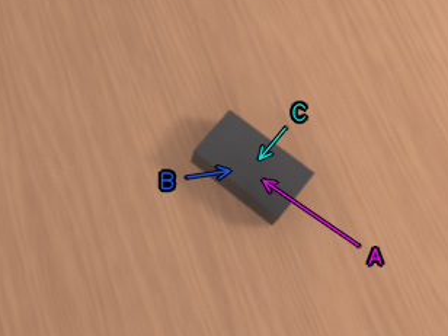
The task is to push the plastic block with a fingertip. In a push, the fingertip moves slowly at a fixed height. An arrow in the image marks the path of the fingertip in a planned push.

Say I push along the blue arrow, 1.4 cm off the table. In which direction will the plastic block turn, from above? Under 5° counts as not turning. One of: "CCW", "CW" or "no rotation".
CW
